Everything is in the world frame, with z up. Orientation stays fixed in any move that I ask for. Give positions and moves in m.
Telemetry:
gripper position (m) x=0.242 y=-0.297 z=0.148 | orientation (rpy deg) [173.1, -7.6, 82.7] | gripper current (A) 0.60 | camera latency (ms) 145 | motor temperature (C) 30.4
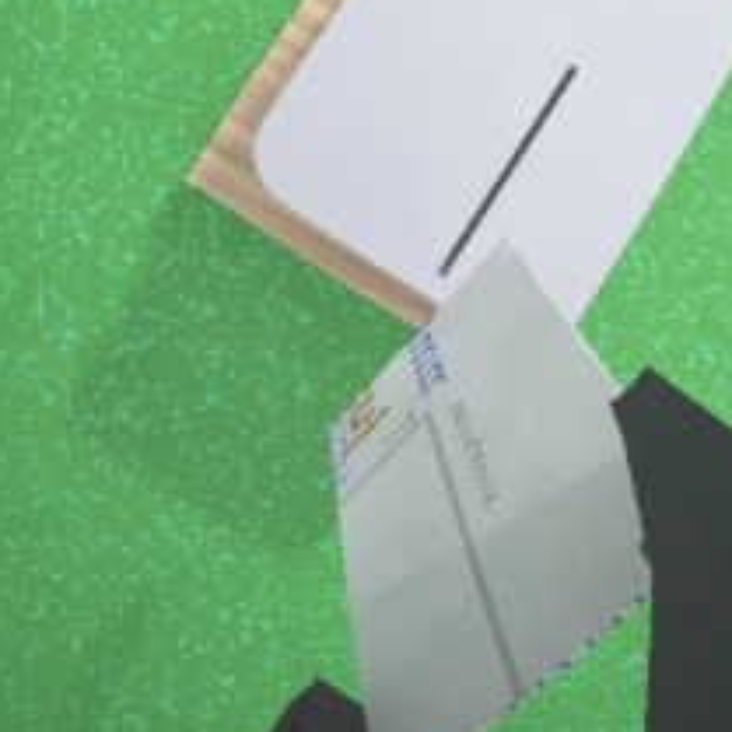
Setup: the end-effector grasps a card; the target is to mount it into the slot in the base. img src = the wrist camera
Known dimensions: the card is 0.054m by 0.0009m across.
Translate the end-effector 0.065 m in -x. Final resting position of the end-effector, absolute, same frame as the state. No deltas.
x=0.177 y=-0.297 z=0.148
